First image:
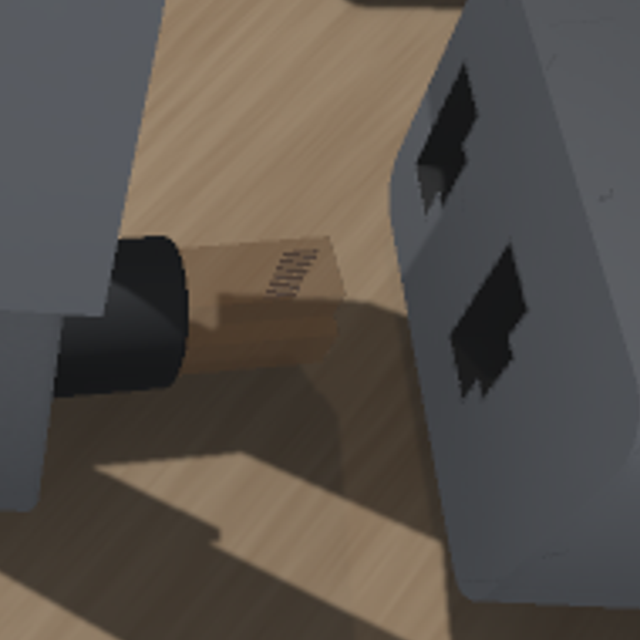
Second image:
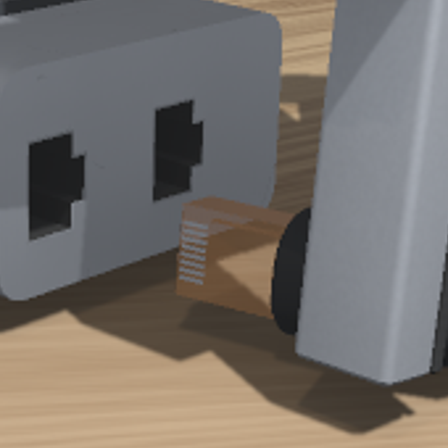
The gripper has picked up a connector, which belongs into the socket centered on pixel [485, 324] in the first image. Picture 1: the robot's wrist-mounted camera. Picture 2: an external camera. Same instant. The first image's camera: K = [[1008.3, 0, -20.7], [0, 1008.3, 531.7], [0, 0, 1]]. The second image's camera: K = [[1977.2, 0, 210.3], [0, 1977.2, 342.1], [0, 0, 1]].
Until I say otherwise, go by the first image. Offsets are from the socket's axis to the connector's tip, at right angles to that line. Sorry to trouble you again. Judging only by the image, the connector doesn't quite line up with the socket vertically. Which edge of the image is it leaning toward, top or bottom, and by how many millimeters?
Top, 1.5 mm

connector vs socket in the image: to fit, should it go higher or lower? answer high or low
low

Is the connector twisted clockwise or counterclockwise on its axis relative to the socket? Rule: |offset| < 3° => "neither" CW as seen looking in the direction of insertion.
Clockwise

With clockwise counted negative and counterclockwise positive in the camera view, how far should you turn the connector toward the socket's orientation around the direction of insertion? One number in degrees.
+6°

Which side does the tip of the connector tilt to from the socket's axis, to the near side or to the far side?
Far side

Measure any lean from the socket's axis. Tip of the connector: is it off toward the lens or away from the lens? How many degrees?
Away from the lens, 6°

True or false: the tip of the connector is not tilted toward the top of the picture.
False

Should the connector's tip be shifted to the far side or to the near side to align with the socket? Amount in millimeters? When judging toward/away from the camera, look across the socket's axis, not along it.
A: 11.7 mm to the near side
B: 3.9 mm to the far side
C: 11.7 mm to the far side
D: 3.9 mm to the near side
A

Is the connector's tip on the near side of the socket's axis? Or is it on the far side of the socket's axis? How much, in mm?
11.7 mm to the far side
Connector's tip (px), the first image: [319, 300]
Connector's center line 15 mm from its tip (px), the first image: [169, 313]
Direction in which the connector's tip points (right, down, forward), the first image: [0.99, -0.09, 0.04]
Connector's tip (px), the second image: [191, 244]
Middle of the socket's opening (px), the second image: [173, 150]
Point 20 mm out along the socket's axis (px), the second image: [293, 185]
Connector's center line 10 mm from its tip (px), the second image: [260, 260]
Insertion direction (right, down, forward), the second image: [-0.76, -0.27, 0.59]
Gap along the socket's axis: 11.2 mm
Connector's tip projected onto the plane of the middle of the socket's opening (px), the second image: [125, 223]
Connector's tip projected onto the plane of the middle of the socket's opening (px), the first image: [434, 305]
